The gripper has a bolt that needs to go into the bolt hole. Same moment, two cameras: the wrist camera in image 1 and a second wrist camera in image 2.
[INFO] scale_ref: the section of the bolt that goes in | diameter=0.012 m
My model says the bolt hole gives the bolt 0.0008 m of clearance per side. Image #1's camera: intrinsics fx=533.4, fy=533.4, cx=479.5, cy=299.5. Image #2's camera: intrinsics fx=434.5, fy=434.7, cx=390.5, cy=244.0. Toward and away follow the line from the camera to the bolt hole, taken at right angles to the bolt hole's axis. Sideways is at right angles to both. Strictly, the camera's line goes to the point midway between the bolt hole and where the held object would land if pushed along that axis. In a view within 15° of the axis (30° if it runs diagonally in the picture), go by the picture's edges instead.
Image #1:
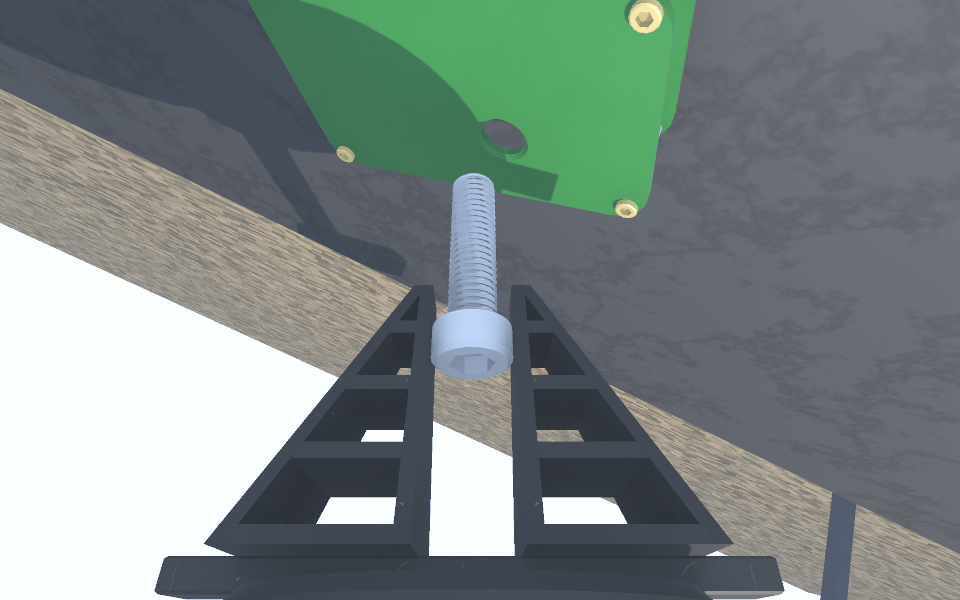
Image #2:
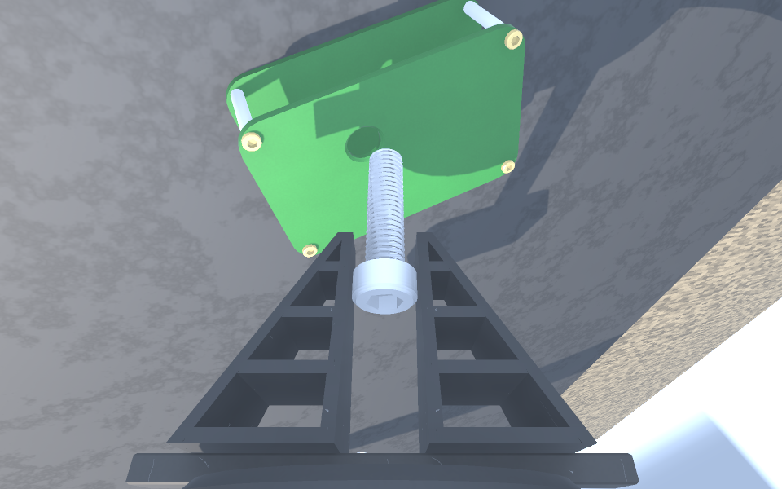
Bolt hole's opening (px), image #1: (501, 140)
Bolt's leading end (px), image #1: (473, 187)
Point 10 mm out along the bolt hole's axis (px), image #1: (489, 166)
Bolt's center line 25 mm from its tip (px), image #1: (472, 258)
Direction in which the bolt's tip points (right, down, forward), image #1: [0.00, -0.83, 0.55]
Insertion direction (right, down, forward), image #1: [0.37, -0.85, 0.39]
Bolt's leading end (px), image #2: (385, 159)
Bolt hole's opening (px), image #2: (365, 144)
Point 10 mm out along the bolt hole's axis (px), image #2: (374, 159)
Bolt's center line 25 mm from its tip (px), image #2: (385, 217)
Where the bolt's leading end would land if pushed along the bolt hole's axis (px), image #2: (370, 135)
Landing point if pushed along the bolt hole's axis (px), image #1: (493, 145)
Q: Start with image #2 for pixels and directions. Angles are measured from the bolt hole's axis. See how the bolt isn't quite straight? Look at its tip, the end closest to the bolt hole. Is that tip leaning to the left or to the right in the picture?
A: Right
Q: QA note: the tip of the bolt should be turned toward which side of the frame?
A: Left
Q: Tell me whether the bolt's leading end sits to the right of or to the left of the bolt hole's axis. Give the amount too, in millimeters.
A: 3.4 mm right
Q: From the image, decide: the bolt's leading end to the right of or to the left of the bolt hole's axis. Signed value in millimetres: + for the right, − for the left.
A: +3.4
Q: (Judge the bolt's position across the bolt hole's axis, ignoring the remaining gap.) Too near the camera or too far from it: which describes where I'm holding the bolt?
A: Too near the camera.
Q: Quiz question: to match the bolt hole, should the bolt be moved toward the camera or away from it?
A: Away from it
